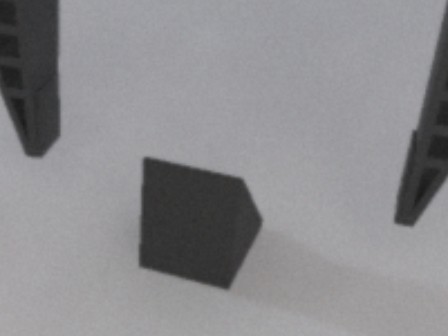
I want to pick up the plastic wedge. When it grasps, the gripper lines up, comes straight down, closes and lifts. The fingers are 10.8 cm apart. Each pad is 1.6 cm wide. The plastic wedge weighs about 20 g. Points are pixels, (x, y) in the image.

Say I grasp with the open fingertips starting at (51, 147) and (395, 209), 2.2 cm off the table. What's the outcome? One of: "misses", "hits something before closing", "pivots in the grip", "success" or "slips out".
slips out
